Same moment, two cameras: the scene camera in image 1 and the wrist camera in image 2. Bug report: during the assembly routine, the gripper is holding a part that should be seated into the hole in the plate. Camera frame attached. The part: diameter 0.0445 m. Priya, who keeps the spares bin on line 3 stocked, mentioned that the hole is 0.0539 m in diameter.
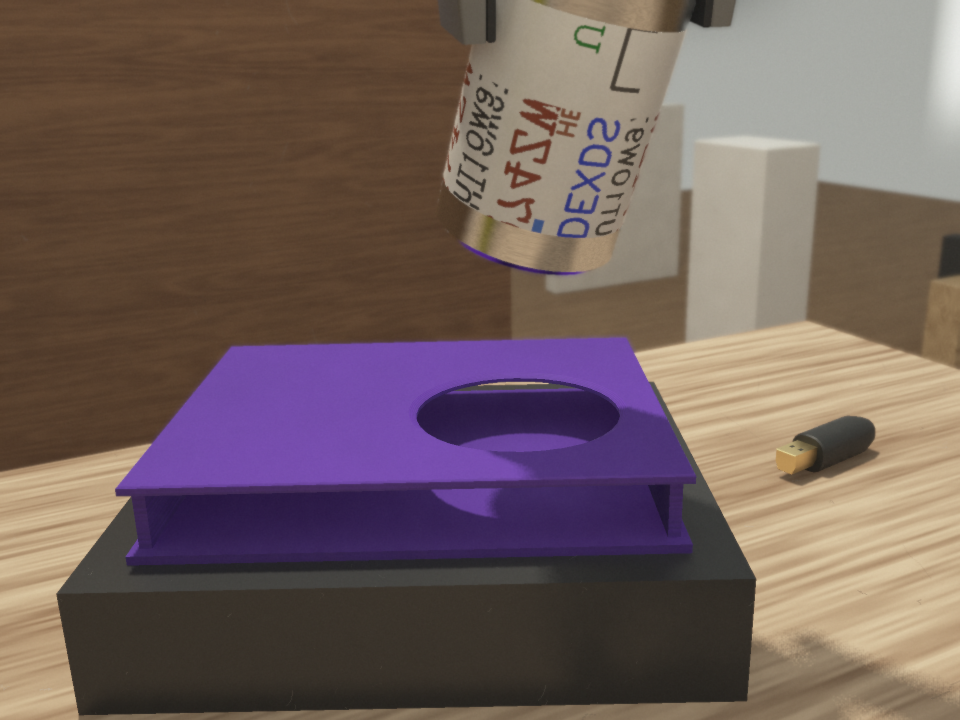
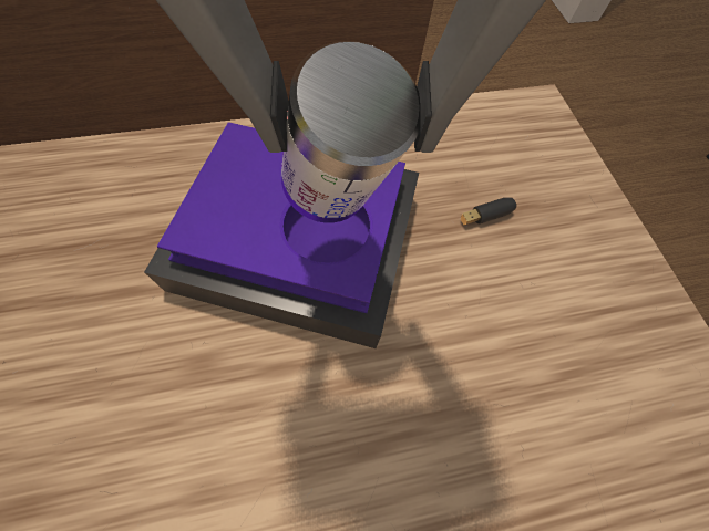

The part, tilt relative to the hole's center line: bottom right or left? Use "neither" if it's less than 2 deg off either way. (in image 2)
Left

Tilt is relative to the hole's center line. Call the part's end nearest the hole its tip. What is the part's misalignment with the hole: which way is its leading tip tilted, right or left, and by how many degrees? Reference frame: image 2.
Left, 10 degrees

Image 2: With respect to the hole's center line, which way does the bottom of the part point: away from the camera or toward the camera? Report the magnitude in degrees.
Away, 17 deg

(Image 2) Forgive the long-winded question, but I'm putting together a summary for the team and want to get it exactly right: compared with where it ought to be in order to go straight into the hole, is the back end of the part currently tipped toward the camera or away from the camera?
Toward

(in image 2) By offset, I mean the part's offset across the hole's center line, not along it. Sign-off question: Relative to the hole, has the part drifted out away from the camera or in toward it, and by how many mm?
In toward the camera, 5.0 mm

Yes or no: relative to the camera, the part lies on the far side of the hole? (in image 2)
No
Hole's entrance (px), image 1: [517, 407]
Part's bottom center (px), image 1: [523, 235]
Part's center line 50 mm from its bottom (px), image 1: [579, 30]
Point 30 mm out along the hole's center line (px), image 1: [516, 298]
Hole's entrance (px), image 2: [326, 222]
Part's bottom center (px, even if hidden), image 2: [325, 181]
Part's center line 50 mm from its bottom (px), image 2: [346, 130]
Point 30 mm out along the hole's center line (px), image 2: [325, 193]
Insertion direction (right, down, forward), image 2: [-0.04, 0.44, 0.89]
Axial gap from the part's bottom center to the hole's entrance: 47.0 mm
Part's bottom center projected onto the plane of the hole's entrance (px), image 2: [327, 229]
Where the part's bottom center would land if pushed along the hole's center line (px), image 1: [525, 414]

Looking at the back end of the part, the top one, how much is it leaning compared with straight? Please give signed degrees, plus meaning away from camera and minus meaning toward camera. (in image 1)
-12°

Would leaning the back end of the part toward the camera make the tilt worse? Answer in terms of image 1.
Yes

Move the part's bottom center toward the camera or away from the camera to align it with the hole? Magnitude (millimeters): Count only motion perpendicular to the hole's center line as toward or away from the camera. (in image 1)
Away, 4.6 mm

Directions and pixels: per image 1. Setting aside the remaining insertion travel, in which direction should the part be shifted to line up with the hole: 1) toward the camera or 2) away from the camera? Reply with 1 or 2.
2
